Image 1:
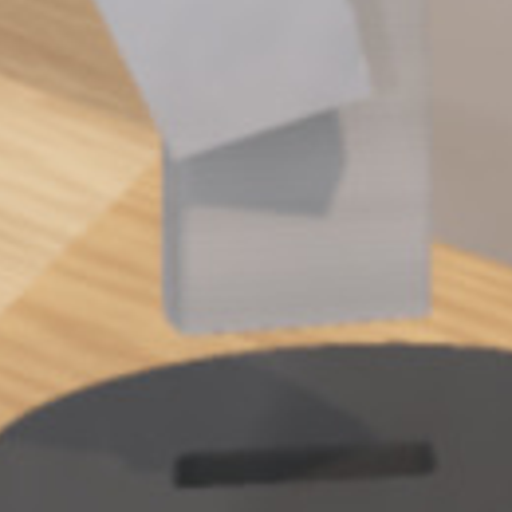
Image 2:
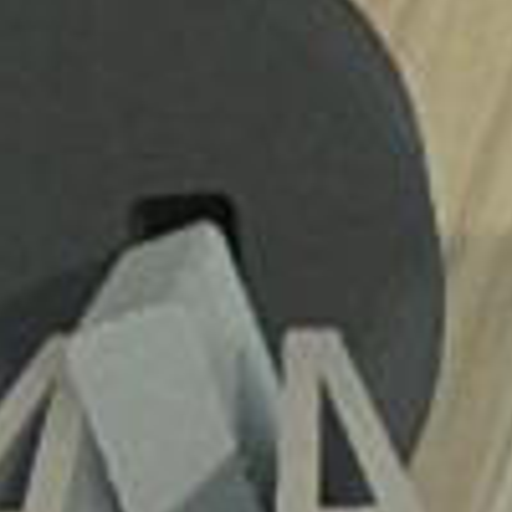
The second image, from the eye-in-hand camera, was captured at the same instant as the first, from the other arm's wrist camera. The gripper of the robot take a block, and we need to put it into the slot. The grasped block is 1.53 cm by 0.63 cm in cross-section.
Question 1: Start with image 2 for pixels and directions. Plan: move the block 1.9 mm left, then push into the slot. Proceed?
No. Turn the block 16.9 degrees clockwise, as seen from its back end. Then make that move, and guide it straight in.
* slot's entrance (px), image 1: [304, 463]
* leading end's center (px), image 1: [297, 316]
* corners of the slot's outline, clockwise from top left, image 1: [177, 453], [432, 439], [437, 474], [166, 489]
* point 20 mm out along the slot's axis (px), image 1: [290, 136]
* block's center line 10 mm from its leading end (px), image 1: [296, 148]
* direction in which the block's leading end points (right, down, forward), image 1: [0.00, 1.00, 0.02]
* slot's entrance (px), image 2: [190, 321]
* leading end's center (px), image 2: [212, 360]
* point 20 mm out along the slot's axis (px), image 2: [164, 417]
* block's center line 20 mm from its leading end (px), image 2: [177, 457]
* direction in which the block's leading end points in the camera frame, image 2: [0.05, 0.02, 1.00]
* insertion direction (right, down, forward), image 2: [0.02, -0.01, 1.00]
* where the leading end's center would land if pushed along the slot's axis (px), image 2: [221, 318]
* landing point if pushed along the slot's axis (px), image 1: [304, 473]
